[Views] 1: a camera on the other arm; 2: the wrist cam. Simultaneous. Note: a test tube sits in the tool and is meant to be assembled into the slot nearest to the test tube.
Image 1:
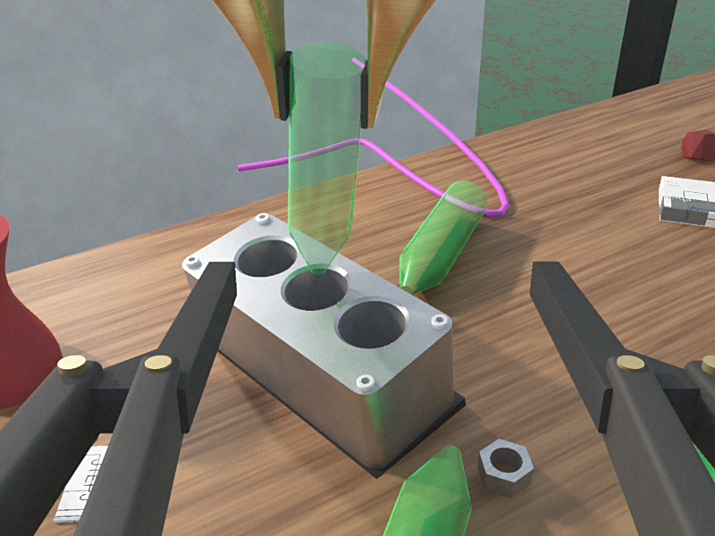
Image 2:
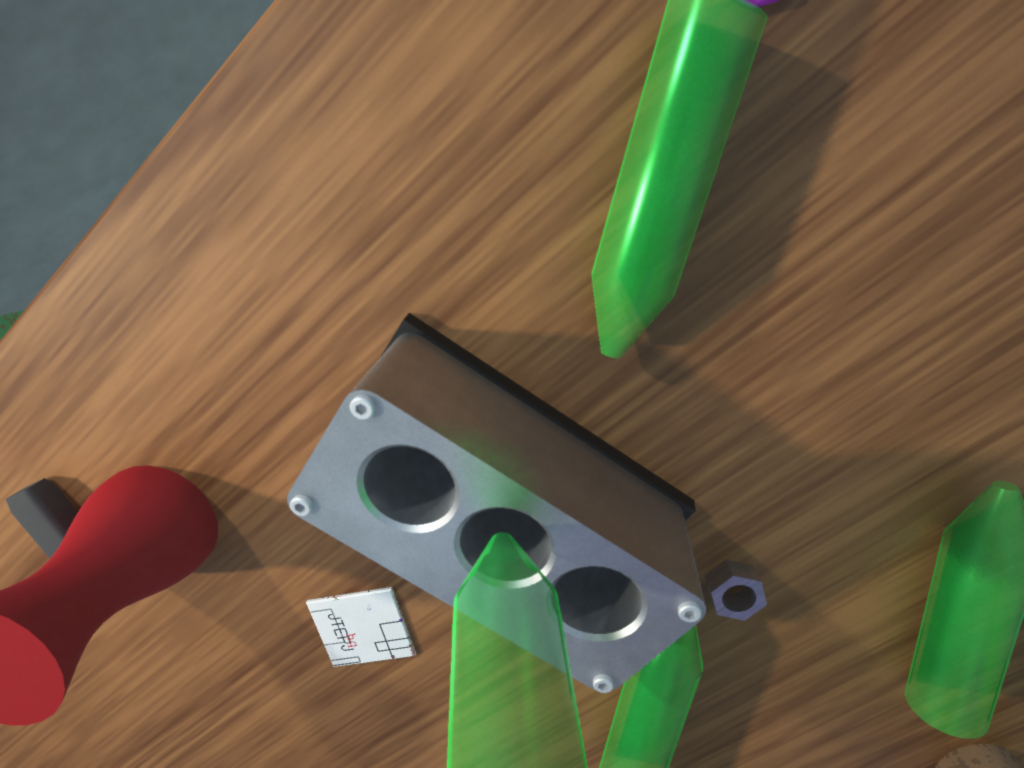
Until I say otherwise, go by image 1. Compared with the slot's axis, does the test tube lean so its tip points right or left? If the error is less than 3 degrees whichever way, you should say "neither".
left

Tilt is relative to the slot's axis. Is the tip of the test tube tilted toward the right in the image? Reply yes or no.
no

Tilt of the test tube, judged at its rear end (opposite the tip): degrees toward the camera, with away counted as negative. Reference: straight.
4°

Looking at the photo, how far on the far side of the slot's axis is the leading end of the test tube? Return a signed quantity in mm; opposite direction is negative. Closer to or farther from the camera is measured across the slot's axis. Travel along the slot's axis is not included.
6.1

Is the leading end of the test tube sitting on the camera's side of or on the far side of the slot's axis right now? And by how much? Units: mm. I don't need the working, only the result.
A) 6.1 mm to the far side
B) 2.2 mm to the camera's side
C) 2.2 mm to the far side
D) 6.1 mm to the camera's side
A
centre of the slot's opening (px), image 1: (315, 286)
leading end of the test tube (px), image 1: (317, 269)
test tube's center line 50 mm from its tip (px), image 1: (322, 177)
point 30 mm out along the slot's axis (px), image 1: (306, 232)
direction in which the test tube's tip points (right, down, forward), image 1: [-0.07, 0.74, 0.67]
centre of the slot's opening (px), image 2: (504, 549)
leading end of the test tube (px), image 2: (502, 541)
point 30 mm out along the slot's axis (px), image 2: (489, 628)
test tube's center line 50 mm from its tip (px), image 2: (512, 700)
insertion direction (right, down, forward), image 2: [0.13, -0.41, 0.90]
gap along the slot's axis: 4.2 mm
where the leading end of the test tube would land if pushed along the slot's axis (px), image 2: (503, 532)
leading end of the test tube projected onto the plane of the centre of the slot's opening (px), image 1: (319, 276)
